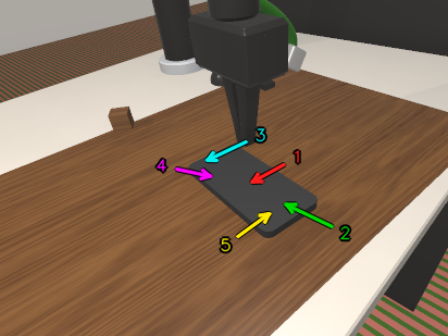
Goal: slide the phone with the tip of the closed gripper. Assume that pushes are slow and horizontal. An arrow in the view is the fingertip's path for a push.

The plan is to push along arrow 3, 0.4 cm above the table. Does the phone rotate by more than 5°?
Yes.
